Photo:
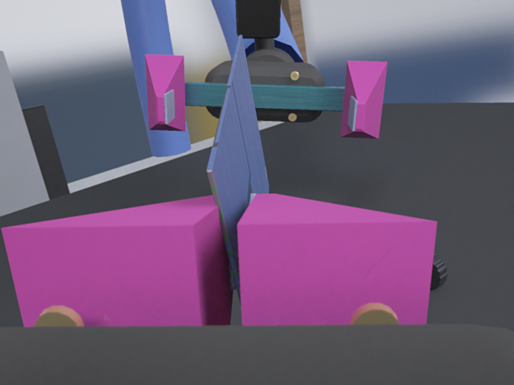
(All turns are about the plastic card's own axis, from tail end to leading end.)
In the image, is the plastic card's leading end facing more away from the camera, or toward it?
away
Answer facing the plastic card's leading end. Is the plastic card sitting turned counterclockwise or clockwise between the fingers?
clockwise
